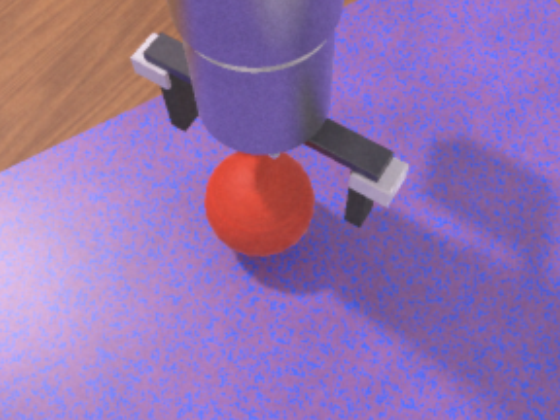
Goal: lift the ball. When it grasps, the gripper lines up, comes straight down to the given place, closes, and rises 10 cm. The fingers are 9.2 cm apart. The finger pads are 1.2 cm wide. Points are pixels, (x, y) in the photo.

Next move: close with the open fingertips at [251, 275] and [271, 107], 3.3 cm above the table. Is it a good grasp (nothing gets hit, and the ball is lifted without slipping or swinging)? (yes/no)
yes
